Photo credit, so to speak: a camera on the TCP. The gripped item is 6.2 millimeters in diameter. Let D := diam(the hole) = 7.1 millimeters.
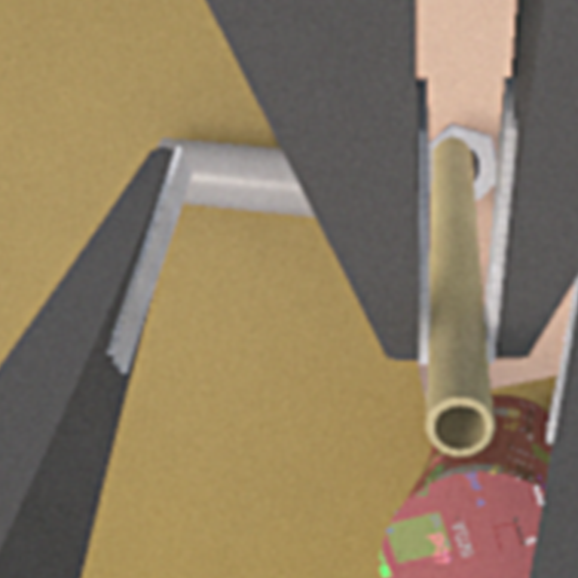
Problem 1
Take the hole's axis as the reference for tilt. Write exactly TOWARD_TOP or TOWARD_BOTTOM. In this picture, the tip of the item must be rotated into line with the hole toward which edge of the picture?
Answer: TOWARD_BOTTOM
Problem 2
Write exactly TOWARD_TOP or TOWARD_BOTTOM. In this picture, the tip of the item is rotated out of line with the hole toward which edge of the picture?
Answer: TOWARD_TOP
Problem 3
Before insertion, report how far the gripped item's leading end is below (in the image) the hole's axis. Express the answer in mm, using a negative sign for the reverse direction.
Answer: -2.9
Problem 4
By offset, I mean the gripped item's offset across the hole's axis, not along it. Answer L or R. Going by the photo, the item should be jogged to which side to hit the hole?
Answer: R
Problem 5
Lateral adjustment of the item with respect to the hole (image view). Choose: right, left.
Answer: Right
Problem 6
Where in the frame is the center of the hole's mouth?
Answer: (460, 167)
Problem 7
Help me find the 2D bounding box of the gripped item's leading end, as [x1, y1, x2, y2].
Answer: [432, 136, 472, 176]
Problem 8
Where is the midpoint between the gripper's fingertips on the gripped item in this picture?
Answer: (456, 341)
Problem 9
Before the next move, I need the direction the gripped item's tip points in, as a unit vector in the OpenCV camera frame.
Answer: [0.02, -0.56, 0.83]
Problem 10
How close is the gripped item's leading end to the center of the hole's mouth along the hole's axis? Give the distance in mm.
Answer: Can't tell exactly when looking along the axis: probably 15 to 36 mm. A look from the side would settle it.
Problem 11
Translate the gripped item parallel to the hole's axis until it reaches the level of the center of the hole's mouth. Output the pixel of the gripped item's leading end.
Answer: (450, 149)
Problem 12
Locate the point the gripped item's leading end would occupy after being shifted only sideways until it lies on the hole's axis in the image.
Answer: (463, 176)
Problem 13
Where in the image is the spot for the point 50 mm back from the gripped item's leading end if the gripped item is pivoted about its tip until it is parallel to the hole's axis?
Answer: (460, 185)
